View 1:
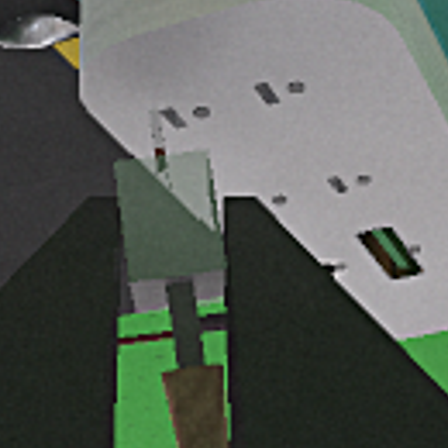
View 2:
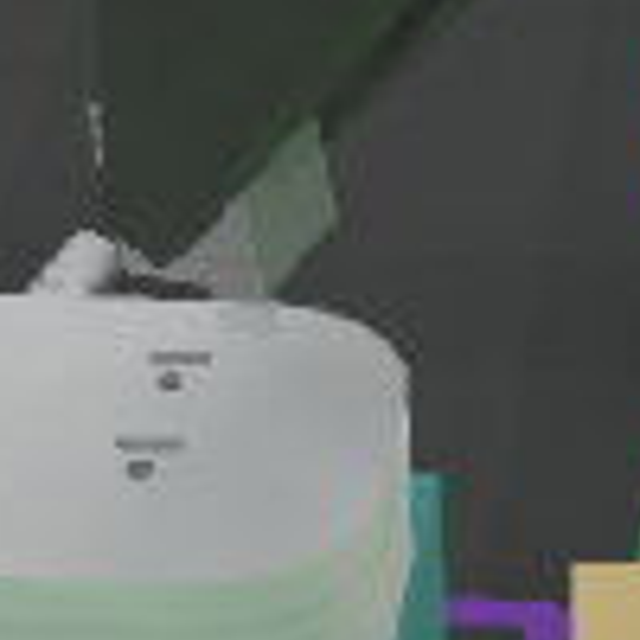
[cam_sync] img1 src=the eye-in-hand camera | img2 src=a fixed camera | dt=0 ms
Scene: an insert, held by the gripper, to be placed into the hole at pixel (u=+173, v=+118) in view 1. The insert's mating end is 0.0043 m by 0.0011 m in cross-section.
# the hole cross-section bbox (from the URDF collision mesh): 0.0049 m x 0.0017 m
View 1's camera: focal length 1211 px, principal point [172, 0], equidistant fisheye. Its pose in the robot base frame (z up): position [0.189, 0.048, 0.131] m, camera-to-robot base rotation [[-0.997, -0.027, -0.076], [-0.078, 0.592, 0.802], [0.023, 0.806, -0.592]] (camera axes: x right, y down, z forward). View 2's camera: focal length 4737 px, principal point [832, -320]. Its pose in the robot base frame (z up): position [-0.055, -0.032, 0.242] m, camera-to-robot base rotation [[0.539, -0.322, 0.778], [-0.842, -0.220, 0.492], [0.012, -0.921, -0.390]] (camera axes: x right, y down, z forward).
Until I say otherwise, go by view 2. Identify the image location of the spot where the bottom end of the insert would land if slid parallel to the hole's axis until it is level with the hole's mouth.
[251, 361]
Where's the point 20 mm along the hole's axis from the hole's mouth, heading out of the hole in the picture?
[167, 121]
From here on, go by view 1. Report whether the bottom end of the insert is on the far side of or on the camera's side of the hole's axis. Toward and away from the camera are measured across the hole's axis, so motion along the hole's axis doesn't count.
Camera's side
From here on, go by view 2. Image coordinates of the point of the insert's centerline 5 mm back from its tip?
[237, 274]
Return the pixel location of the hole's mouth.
[179, 358]
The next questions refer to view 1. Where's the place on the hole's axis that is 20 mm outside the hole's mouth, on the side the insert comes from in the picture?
[178, 272]
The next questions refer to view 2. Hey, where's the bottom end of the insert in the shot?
[250, 330]
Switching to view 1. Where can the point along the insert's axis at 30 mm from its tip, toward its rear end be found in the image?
[192, 371]
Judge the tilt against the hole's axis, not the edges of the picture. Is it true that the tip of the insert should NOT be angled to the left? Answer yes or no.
yes
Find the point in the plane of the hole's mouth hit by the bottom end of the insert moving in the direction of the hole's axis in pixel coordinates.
[154, 97]
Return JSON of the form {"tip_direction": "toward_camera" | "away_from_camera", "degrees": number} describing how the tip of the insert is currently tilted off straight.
{"tip_direction": "toward_camera", "degrees": 6}
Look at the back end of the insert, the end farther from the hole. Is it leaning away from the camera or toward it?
Away
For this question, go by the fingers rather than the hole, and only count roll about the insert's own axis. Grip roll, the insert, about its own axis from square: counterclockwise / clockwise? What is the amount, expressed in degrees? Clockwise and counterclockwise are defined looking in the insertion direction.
Unclear from this view: somewhere between 4 degrees clockwise and 27 degrees counterclockwise. I'd look again from closer, or from another side.
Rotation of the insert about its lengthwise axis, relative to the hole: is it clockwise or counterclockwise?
Clockwise
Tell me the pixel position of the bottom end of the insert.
[154, 116]
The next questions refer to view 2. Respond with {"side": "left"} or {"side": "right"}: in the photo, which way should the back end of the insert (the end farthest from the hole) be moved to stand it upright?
{"side": "right"}
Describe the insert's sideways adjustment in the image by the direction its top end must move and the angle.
Right, 9°
